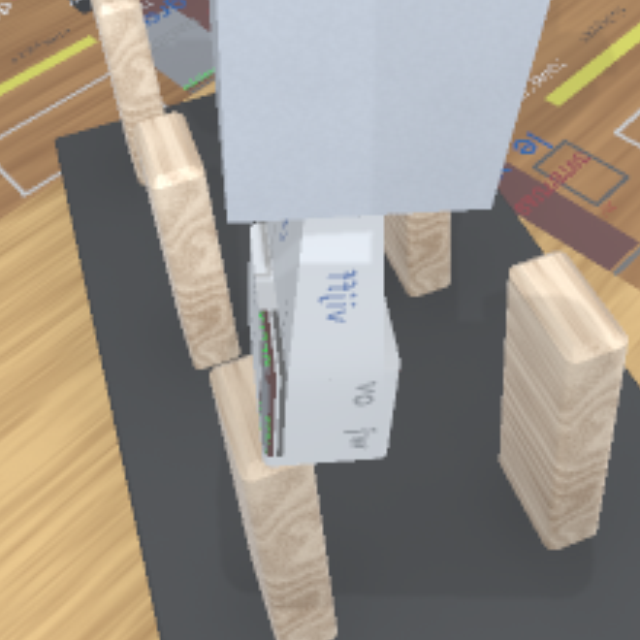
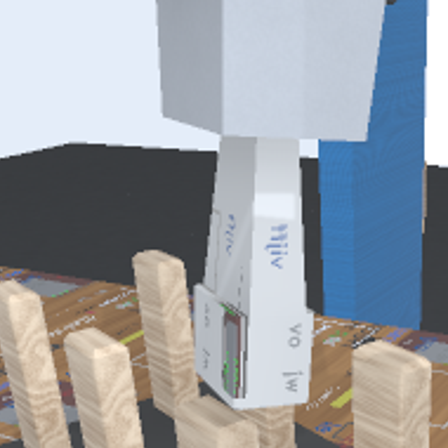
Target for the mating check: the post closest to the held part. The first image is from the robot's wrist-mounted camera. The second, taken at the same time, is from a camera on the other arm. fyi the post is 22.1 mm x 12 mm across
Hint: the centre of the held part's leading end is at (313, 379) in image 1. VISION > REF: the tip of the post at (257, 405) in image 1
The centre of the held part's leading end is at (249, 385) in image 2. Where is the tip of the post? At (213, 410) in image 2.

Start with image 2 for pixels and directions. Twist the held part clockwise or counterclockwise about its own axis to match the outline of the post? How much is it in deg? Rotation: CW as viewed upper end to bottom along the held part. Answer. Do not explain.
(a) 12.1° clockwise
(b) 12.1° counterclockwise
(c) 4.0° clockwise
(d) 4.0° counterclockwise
b
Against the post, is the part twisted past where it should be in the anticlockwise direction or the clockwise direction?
clockwise
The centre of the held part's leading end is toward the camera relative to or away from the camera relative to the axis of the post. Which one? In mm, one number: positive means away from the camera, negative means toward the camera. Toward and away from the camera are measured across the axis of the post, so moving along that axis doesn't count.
+3.2
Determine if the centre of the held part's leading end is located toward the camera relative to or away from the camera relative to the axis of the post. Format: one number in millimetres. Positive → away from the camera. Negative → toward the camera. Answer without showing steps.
+3.2
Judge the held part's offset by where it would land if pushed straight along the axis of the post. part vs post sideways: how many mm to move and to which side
9.2 mm, left
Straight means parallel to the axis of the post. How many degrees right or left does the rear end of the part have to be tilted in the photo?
6.8° left.
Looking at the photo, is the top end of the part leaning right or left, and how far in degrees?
Right, 6.8°
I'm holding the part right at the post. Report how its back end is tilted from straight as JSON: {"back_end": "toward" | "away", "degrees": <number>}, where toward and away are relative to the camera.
{"back_end": "away", "degrees": 3.2}
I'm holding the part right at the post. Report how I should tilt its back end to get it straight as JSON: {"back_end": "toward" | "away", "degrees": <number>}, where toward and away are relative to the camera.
{"back_end": "toward", "degrees": 3.2}
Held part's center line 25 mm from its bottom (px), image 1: (321, 275)
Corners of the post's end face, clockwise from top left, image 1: (219, 368), (263, 352), (298, 445), (250, 462)
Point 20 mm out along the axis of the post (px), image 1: (242, 329)
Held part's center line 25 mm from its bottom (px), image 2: (253, 283)
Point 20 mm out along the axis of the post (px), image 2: (204, 331)
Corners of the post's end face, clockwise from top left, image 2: (180, 403), (208, 394), (248, 418), (219, 428)
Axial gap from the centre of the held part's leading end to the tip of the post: 4.3 mm
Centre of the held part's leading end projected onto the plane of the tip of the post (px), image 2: (250, 402)
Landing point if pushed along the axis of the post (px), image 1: (315, 395)
